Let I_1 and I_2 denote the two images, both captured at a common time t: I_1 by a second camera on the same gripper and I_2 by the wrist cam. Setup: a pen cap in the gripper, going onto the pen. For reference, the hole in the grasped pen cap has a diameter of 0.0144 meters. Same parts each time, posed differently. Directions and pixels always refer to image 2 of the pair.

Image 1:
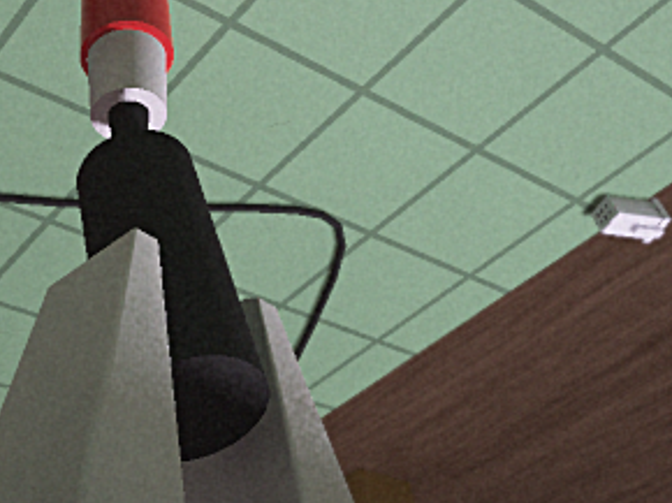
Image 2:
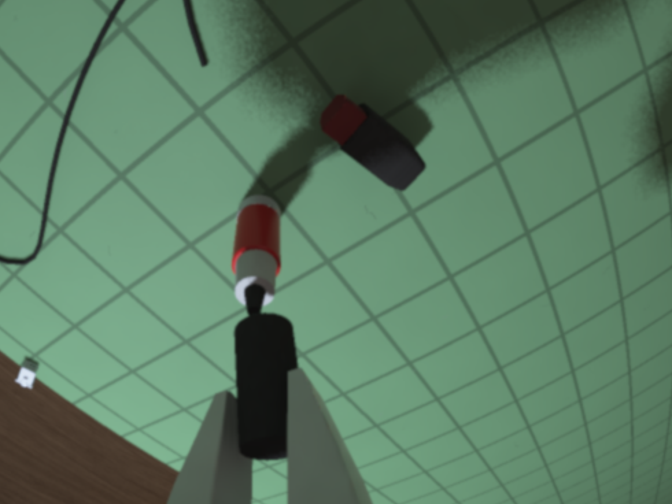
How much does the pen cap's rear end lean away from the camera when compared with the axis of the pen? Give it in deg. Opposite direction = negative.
+10

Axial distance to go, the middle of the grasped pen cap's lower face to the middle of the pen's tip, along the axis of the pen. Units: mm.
6.1 mm

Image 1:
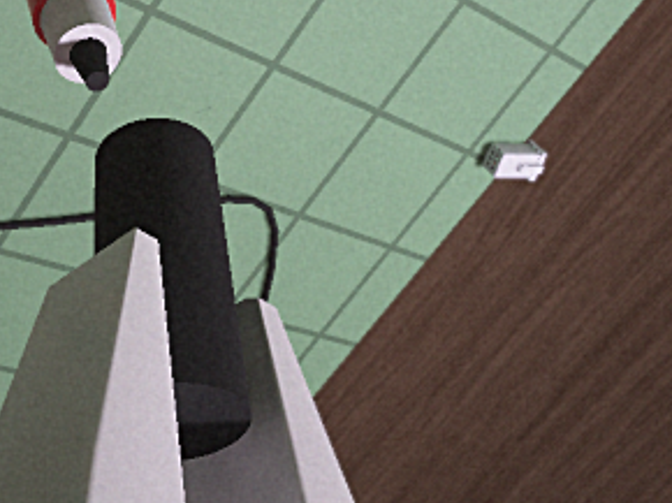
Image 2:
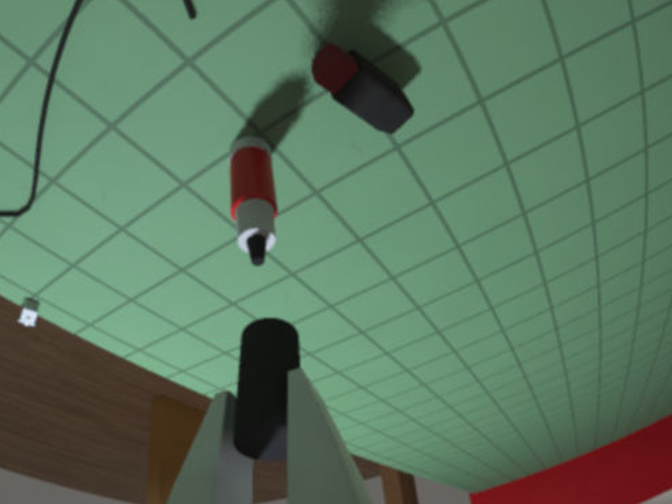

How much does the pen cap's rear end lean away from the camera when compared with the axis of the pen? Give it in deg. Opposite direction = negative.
-14

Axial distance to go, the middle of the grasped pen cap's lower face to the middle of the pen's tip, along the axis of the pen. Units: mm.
25.7 mm

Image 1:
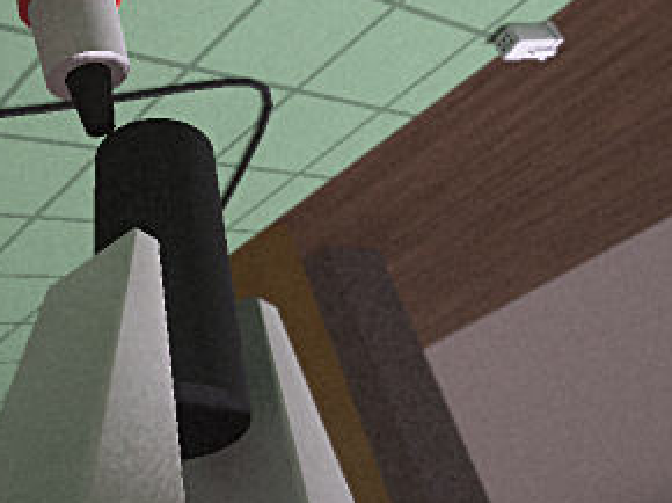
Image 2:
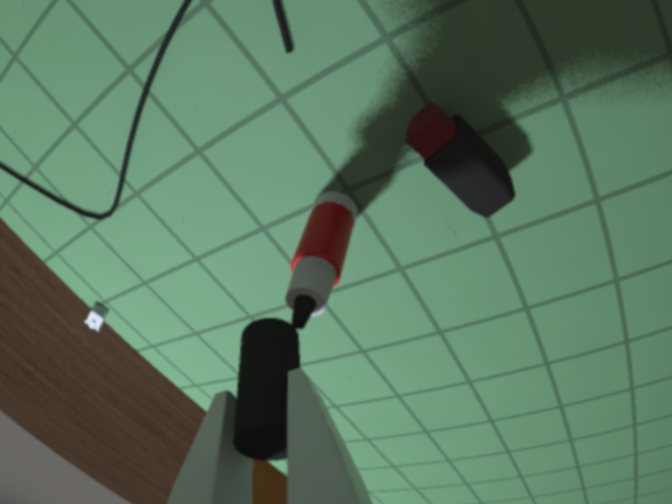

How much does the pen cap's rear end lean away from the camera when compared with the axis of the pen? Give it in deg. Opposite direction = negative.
-10

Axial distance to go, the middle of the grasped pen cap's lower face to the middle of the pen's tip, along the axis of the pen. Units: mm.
3.2 mm

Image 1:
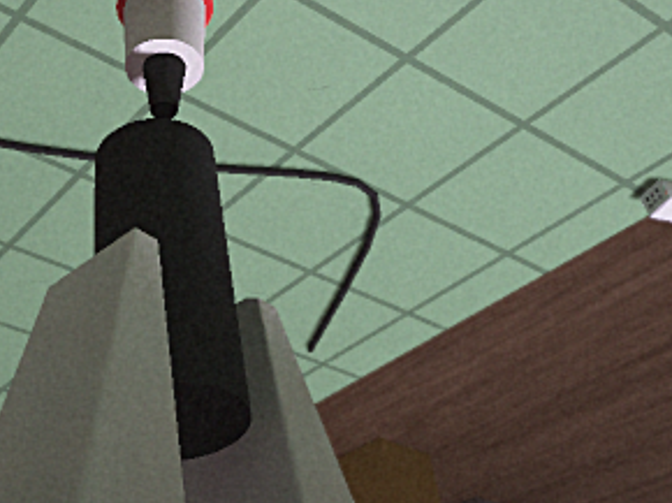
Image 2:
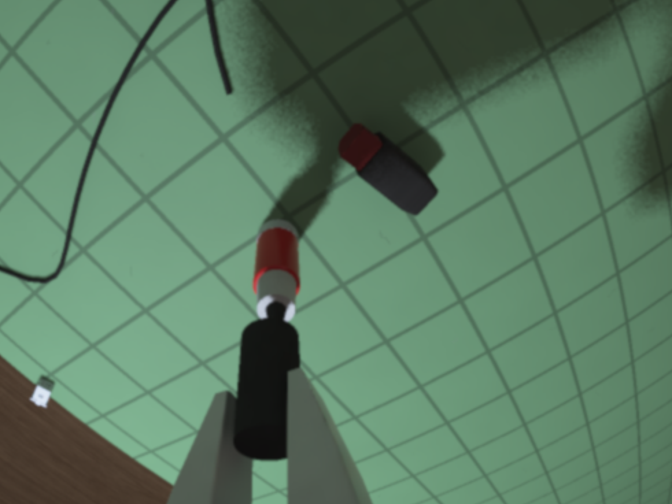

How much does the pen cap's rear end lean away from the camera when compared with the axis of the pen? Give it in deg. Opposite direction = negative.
+4

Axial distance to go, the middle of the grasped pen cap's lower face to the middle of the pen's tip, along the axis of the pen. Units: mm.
7.1 mm

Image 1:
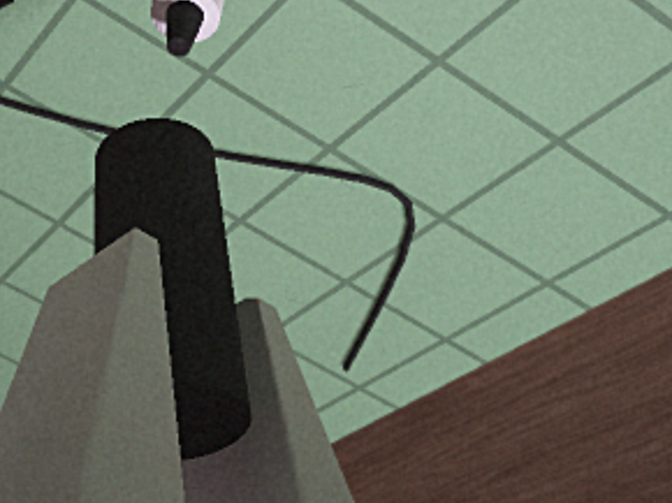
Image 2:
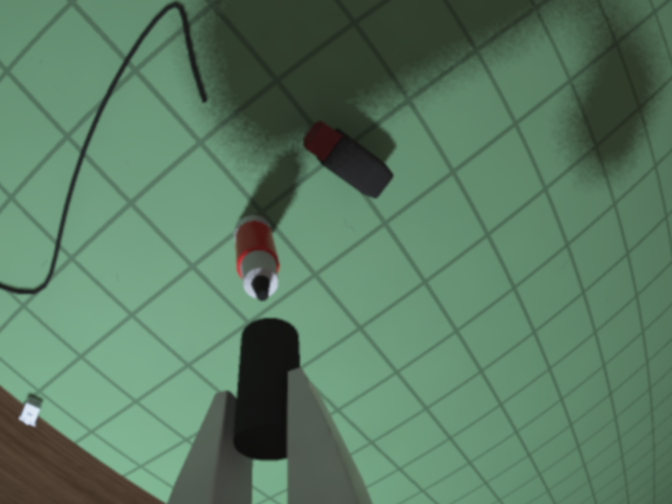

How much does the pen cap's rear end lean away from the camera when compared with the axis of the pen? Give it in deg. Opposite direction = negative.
+10

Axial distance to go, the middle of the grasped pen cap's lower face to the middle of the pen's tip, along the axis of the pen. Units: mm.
25.3 mm

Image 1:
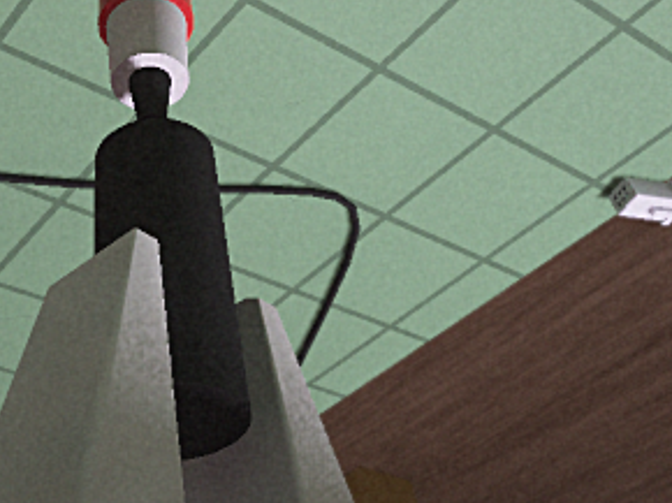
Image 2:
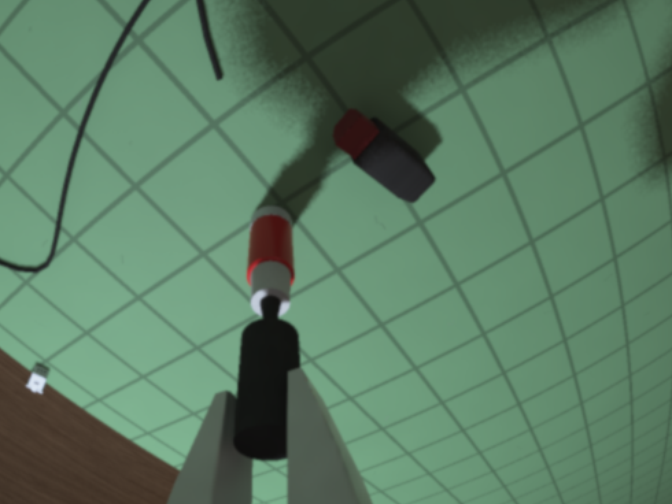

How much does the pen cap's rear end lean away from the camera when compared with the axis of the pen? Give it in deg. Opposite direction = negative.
0

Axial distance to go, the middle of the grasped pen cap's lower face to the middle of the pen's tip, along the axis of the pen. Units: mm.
6.6 mm
